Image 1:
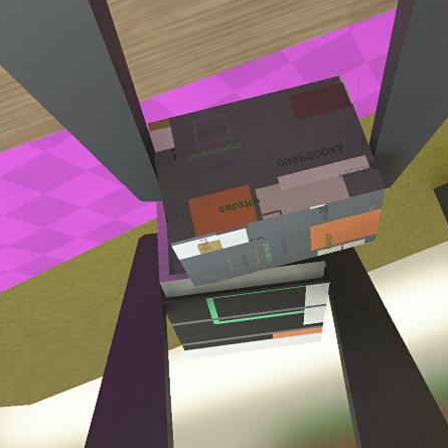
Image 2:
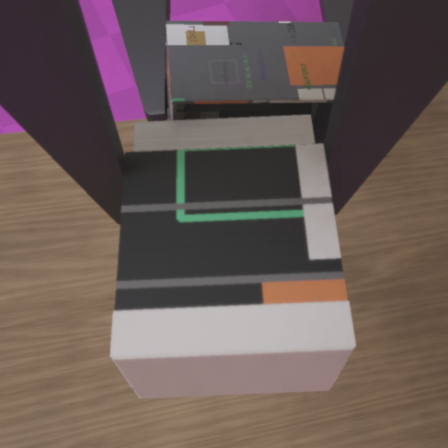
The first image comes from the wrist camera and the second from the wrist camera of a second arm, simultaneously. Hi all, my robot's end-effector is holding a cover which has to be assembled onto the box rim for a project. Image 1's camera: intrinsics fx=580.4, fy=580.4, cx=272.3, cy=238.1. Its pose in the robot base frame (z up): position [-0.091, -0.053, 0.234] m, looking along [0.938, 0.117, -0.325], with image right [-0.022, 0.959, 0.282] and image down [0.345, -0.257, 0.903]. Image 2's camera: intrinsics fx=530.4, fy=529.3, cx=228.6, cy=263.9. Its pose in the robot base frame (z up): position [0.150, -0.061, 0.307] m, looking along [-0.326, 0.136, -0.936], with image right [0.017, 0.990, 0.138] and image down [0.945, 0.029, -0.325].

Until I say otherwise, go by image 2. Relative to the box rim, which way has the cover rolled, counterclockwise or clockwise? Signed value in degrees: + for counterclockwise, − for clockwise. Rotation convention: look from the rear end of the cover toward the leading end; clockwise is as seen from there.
6
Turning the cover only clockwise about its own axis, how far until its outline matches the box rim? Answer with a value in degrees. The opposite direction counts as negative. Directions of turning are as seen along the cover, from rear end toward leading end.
6
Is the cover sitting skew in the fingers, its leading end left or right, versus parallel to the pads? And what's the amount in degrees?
3° right
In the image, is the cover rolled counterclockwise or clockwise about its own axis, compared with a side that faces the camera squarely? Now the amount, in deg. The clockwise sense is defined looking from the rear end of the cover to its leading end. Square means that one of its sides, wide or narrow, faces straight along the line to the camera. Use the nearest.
13° counterclockwise
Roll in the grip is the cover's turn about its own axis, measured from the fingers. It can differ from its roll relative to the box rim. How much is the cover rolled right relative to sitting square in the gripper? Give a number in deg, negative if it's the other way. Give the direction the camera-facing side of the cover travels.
11
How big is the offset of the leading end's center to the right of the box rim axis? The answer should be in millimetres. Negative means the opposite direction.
10
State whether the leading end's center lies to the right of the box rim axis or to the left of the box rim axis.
Right
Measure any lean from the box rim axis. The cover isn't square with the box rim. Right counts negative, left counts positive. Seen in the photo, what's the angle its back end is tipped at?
3°
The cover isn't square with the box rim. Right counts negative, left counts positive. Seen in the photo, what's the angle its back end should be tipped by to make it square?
-3°
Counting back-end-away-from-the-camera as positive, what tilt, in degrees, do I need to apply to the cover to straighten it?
4 degrees
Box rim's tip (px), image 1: [237, 224]
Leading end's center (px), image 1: [270, 210]
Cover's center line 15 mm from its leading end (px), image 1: [266, 184]
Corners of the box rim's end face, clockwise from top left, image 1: [155, 191], [307, 172], [325, 260], [159, 282]
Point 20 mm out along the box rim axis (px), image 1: [231, 186]
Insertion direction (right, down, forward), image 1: [0.02, 0.48, 0.88]
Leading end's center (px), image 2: [257, 140]
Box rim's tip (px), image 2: [224, 155]
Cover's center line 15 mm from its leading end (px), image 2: [251, 101]
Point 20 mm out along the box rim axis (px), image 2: [222, 105]
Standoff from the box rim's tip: 5 mm
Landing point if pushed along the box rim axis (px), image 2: [258, 154]
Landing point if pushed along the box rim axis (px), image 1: [270, 220]
